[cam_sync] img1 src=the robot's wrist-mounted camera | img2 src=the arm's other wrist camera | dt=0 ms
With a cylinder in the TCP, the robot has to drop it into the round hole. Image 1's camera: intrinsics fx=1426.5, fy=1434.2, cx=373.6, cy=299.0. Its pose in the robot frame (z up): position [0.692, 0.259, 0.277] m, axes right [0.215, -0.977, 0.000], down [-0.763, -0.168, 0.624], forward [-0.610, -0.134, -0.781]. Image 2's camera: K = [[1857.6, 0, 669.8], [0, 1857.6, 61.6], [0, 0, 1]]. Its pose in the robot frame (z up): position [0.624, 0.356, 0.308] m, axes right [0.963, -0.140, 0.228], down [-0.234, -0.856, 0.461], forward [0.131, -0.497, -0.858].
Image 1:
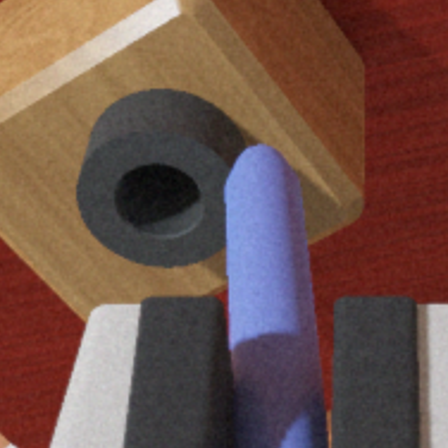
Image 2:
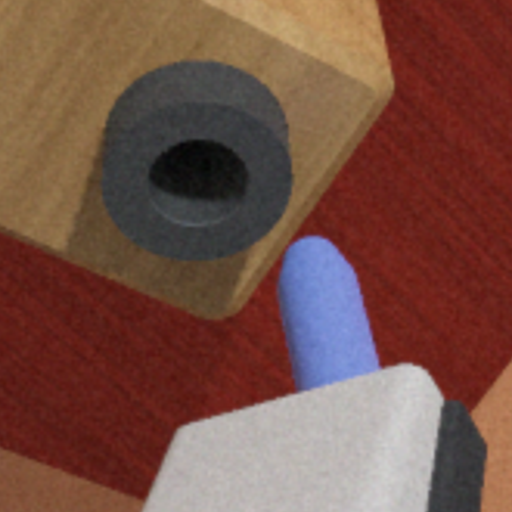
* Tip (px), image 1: (261, 167)
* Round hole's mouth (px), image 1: (159, 201)
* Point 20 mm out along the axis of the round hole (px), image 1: (135, 319)
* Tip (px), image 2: (310, 258)
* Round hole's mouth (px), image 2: (198, 183)
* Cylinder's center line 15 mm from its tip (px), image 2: (333, 357)
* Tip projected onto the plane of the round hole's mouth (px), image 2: (308, 244)
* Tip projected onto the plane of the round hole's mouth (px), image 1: (262, 153)
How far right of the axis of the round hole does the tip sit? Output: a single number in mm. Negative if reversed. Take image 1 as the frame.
10
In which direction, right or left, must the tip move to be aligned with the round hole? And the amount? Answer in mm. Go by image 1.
Left, 10 mm
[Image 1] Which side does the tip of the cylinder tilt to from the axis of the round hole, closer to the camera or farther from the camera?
Farther
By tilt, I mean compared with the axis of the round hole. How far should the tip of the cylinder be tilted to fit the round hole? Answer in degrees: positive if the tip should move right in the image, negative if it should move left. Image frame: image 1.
+5°
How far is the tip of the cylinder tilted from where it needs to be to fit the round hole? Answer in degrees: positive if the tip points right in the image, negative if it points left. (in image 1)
-5°
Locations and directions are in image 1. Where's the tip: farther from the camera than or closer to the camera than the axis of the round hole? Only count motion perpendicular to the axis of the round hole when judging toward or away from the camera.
Closer
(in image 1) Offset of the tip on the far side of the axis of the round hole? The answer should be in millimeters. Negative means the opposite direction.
-8
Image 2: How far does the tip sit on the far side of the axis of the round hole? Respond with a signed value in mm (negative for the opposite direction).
8
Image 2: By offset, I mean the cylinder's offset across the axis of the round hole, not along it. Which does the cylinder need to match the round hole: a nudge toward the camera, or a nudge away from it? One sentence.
It needs a nudge toward the camera.
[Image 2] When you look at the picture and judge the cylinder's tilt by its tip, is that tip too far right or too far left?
The tip is too far left.
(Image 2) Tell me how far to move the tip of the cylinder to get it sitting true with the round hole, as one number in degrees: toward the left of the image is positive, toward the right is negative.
-4°
